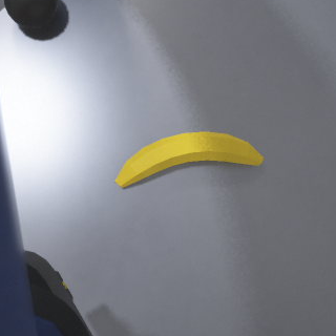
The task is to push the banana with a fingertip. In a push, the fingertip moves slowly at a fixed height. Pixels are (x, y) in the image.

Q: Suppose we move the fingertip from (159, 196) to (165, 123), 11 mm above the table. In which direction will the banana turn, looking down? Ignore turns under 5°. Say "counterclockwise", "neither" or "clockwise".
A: clockwise
